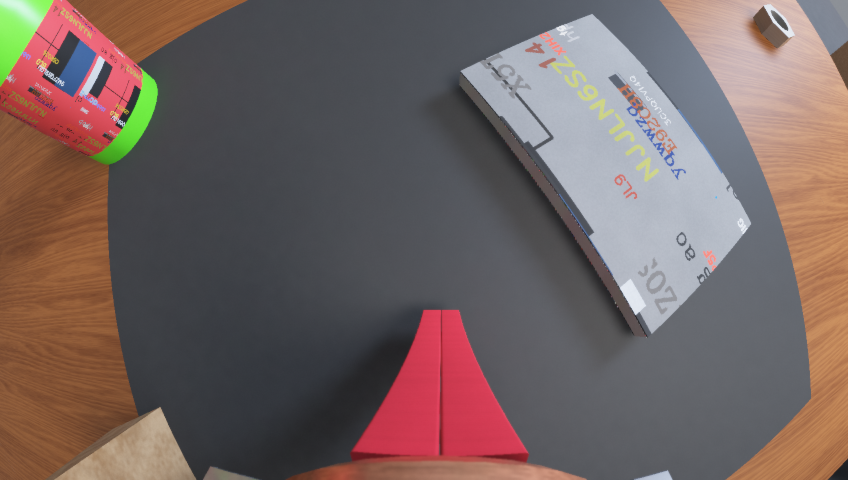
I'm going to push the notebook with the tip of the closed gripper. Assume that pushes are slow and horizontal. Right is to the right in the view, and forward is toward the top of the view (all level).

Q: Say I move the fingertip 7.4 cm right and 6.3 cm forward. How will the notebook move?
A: It slides along with almost no turn.

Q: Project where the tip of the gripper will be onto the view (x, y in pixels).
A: (617, 156)

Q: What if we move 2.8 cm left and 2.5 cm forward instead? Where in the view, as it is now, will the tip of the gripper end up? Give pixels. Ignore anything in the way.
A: (364, 248)

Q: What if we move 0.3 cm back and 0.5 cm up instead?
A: (441, 328)

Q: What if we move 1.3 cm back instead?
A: (441, 355)
